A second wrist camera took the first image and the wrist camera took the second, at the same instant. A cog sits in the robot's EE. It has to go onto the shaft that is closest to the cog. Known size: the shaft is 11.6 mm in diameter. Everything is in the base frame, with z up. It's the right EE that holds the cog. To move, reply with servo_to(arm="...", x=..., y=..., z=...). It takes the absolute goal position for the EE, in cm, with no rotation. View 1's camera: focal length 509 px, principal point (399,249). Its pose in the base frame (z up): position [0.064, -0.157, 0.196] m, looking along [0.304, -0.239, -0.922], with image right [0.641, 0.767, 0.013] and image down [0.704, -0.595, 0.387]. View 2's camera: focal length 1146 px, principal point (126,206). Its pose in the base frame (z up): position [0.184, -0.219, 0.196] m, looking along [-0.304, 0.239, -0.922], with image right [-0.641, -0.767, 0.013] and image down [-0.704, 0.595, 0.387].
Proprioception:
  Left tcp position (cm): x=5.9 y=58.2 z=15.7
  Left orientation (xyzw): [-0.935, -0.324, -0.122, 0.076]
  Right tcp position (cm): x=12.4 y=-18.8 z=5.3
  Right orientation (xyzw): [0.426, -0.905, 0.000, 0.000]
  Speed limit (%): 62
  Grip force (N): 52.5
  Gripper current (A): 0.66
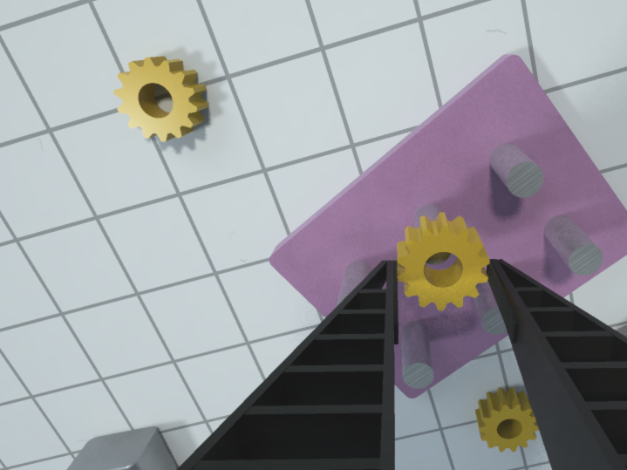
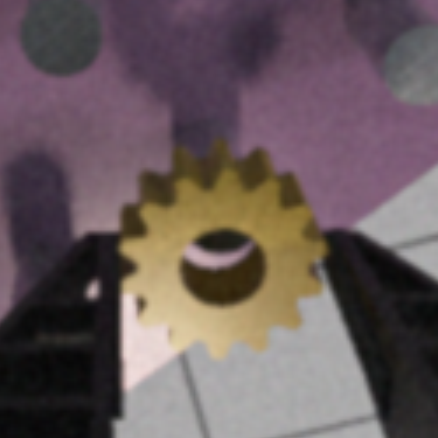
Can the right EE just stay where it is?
servo_to(arm="right", x=12.4, y=-18.8, z=5.3)

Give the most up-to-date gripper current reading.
0.66 A

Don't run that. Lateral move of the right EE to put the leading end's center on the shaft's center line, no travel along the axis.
servo_to(arm="right", x=12.3, y=-18.9, z=5.3)
